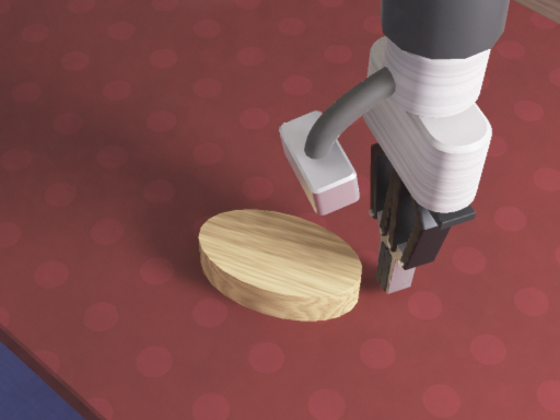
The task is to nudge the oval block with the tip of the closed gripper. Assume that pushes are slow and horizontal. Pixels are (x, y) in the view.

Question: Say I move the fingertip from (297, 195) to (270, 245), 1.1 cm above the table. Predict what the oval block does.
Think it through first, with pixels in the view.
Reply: In the view, it goes mostly down.
The center of mass is at (279, 264).
The push's line passes left of the center of mass.
Pushing down, left of the center of mass, turns it counterclockwise.
Answer: It slides, and turns counterclockwise by about 20° (seen from above).
